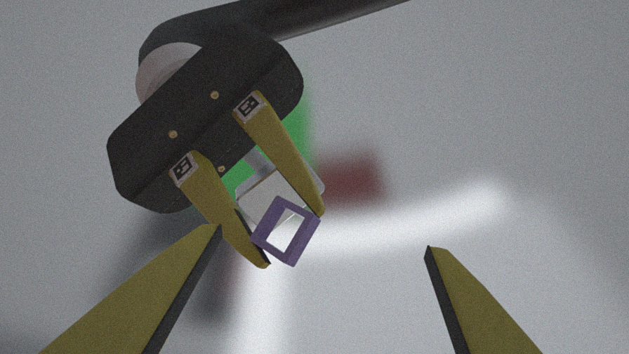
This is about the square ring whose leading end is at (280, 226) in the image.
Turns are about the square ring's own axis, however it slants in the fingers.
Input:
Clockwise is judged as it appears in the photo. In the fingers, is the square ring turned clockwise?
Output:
No
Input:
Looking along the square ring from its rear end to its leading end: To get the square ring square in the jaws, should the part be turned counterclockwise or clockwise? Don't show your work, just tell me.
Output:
Counterclockwise
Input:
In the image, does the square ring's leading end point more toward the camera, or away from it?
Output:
Toward
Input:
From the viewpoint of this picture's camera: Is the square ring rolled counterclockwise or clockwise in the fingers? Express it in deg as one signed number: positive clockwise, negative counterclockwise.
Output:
-19
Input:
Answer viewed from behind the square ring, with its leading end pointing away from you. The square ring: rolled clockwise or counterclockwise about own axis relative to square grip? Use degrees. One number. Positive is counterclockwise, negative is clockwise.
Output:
-19
